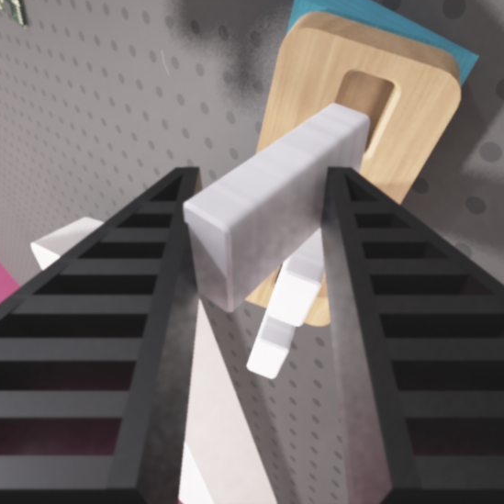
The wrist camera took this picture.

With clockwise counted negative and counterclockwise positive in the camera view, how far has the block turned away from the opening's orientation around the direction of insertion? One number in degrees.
+11°
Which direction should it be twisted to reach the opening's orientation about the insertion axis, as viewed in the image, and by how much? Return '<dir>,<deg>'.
clockwise,11
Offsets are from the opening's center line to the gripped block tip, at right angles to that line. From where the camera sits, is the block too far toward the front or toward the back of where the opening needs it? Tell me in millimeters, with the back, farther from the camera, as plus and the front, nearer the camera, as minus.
-1.5 mm
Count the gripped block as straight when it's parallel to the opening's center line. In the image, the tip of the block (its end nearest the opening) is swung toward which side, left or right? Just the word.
right
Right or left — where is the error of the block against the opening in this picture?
Left
